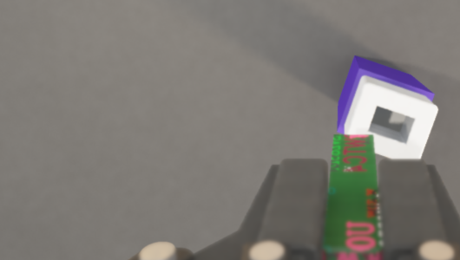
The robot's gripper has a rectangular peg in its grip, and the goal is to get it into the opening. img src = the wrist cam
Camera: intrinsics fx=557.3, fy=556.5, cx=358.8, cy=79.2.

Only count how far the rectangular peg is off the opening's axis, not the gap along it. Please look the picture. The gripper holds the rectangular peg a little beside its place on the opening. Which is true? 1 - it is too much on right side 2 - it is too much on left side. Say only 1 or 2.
2
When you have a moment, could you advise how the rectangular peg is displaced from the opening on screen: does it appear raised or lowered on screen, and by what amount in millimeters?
Lowered, 3 mm
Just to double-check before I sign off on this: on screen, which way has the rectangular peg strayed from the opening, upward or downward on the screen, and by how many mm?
Downward, 3 mm
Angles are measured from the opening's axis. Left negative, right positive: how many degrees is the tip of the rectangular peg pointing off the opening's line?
2°
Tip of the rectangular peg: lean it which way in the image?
Left
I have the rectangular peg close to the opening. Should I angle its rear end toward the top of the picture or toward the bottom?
Top
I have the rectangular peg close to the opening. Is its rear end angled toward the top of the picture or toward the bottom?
Bottom
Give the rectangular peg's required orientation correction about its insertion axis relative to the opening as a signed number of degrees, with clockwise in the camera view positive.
19°
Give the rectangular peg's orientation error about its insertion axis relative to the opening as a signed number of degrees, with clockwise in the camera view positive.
-19°
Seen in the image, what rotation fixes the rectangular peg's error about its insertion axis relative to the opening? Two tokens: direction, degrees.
clockwise 19
